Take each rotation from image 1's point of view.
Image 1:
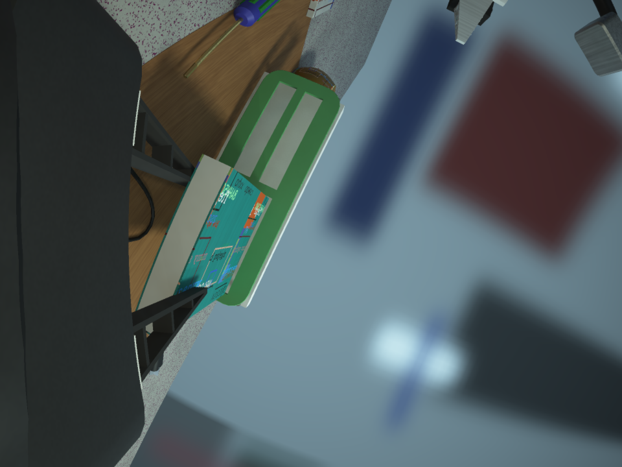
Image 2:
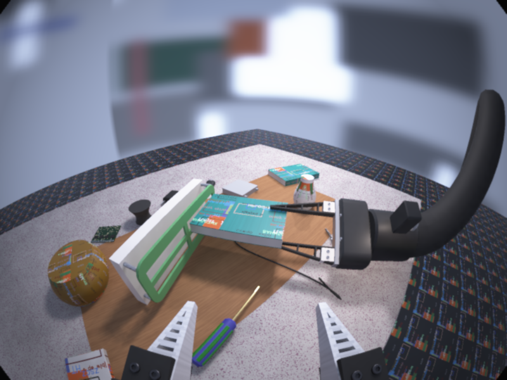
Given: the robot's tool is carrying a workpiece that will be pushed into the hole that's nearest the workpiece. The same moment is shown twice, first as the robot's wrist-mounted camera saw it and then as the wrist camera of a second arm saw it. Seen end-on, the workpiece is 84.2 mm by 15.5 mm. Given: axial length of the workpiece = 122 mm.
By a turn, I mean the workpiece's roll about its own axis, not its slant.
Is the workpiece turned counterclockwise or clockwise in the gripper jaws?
clockwise
